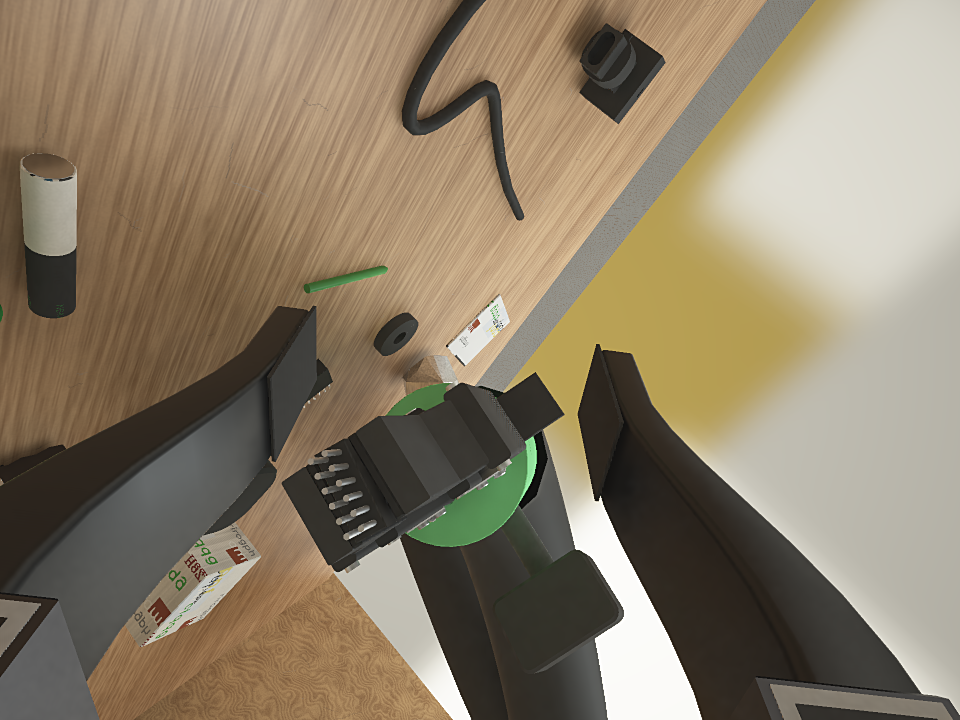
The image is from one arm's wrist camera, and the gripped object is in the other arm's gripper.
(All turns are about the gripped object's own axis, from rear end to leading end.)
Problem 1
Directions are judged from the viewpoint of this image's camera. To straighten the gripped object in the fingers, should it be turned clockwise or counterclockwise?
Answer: counterclockwise

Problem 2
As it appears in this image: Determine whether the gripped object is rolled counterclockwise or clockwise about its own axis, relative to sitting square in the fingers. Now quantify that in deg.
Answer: clockwise, 5 degrees

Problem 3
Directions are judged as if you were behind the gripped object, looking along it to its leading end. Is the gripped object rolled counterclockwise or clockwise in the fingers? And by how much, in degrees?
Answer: counterclockwise, 5 degrees

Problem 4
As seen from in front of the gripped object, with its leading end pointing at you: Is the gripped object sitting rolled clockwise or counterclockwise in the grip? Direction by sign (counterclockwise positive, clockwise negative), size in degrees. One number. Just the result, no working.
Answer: -5
